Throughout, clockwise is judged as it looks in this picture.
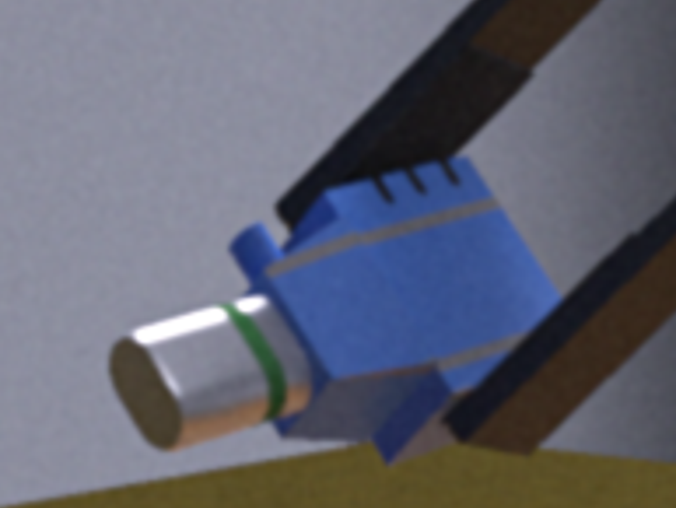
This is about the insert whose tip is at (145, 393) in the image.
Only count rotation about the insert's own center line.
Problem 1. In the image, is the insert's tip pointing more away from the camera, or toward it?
toward
